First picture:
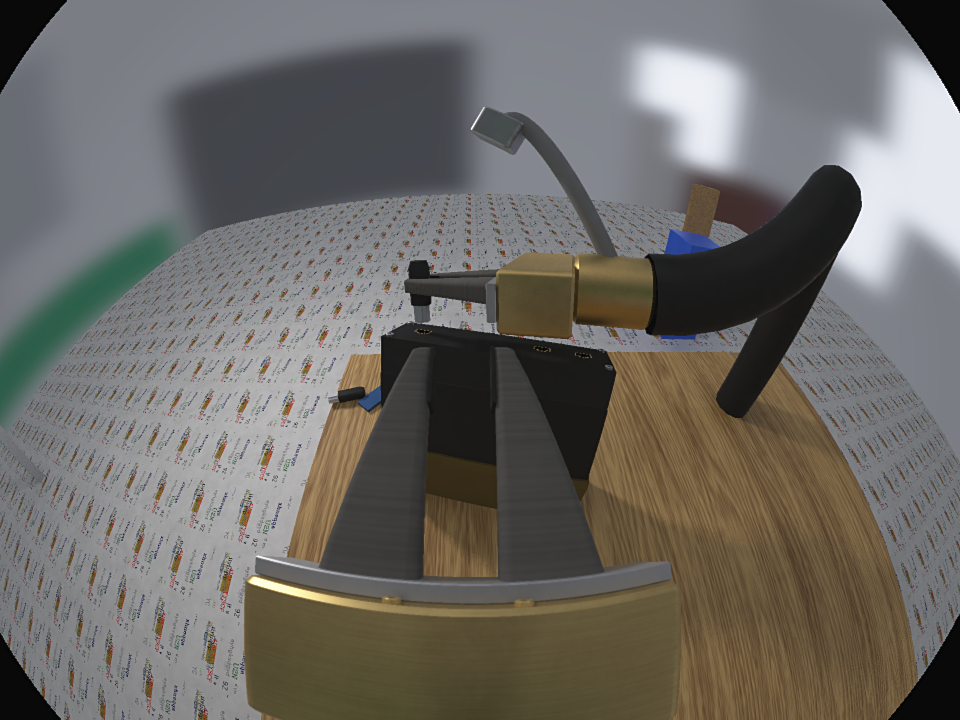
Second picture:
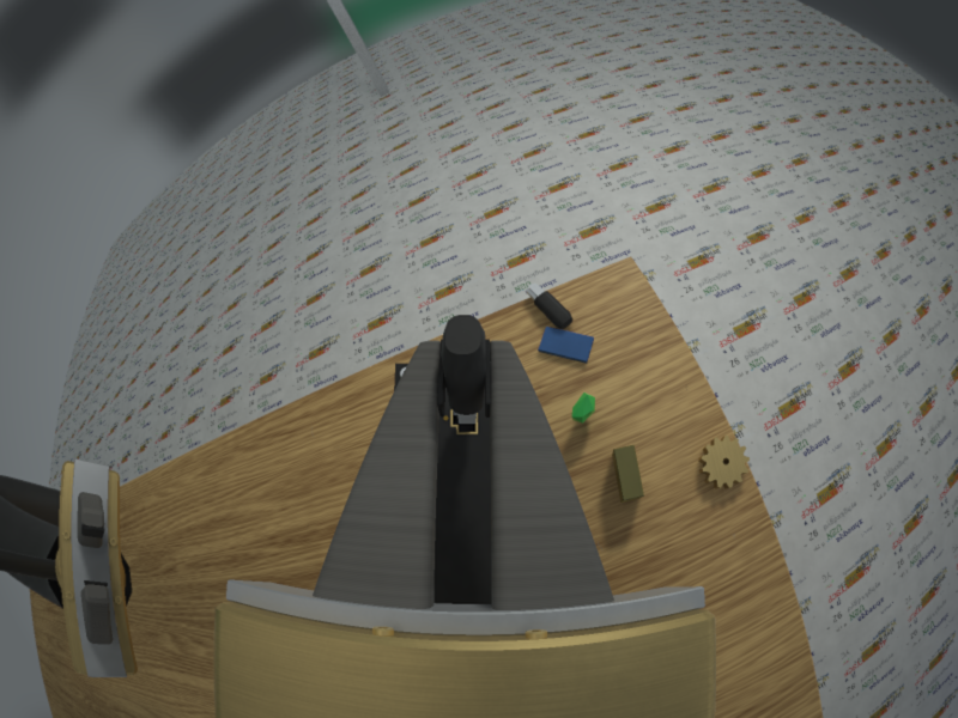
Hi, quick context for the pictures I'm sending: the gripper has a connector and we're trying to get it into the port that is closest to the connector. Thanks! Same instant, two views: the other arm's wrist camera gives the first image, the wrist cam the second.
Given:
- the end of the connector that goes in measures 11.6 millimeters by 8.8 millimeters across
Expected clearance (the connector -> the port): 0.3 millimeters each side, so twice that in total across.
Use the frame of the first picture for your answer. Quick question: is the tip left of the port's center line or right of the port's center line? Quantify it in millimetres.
1 mm left
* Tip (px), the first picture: (422,321)
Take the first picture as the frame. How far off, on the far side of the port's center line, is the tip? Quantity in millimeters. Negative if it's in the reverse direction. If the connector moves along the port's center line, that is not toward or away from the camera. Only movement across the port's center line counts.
0
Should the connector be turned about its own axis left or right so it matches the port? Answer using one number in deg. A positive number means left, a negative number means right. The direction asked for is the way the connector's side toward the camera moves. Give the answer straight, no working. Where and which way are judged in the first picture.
-3
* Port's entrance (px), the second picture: (466,418)
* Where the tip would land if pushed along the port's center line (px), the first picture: (422,331)
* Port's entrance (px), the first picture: (423,331)
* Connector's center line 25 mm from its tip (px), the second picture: (465,379)
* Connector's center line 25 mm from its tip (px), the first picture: (420,292)
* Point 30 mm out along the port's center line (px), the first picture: (424,296)
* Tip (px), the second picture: (467,409)
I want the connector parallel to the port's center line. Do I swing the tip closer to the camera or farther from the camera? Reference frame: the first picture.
Closer
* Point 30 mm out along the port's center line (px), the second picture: (472,392)
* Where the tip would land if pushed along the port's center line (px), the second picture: (466,416)
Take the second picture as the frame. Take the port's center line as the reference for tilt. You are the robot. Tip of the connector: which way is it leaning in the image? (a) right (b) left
a
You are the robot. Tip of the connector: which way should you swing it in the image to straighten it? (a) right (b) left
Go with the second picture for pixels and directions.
b
